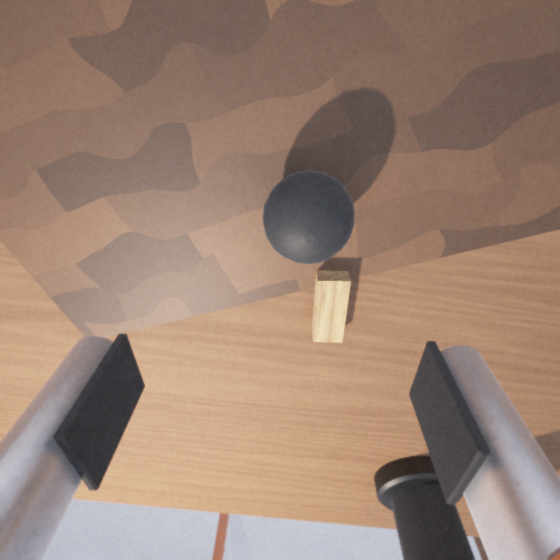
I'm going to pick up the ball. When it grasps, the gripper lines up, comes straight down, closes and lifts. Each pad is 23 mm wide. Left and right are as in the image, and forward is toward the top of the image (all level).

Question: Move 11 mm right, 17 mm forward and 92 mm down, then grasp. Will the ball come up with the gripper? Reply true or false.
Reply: true

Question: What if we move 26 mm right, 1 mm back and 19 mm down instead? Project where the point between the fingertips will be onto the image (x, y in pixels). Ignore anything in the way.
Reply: (354, 324)

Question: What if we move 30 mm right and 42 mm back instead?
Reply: (357, 446)

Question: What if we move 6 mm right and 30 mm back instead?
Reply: (292, 423)

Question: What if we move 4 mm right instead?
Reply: (287, 364)
